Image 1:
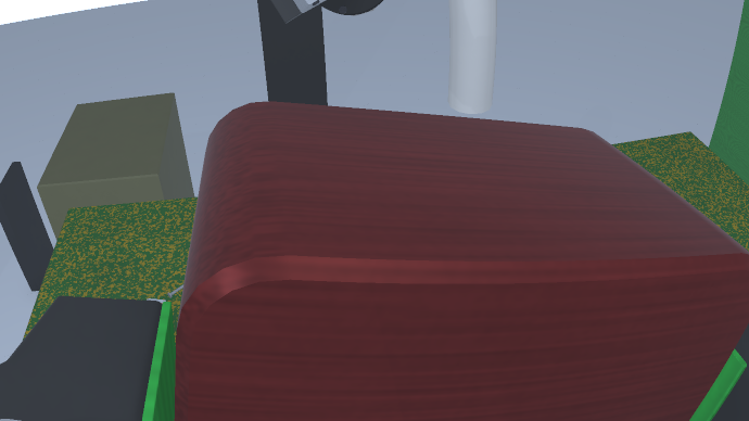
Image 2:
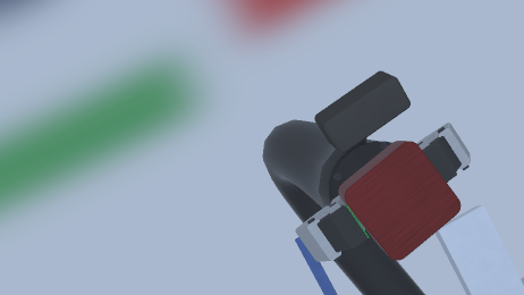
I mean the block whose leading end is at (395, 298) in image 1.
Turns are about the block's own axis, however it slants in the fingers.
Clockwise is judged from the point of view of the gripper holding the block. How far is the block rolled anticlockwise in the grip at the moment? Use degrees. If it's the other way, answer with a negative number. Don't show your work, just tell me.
-4
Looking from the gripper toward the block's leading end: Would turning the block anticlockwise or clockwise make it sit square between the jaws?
anticlockwise
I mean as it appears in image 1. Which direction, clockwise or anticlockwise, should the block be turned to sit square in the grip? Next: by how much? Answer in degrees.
anticlockwise, 4 degrees
